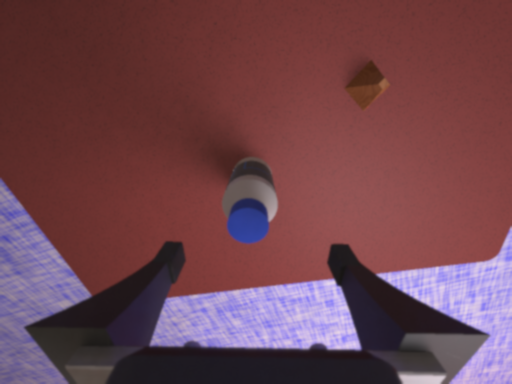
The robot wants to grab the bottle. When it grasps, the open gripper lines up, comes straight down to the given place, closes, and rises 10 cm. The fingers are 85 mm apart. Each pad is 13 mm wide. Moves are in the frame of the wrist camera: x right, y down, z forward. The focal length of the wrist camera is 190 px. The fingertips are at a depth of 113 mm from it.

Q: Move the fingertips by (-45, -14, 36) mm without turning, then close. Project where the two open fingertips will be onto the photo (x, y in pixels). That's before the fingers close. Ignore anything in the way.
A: (143, 219) and (252, 220)

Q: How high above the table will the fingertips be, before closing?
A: 78 mm

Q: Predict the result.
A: A finger hits the bottle on the way in.

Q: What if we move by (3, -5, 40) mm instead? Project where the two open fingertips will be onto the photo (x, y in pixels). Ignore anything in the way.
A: (206, 229) and (312, 231)

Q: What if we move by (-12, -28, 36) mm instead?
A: (186, 201) and (295, 202)

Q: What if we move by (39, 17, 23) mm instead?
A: (250, 264) and (370, 266)

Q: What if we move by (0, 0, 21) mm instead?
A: (196, 242) and (316, 243)

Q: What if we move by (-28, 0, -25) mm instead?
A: (104, 268) and (287, 271)

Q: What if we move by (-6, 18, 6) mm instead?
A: (179, 276) and (315, 278)

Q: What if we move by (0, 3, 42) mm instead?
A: (204, 239) and (308, 240)

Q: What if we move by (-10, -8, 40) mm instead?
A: (191, 226) and (297, 227)
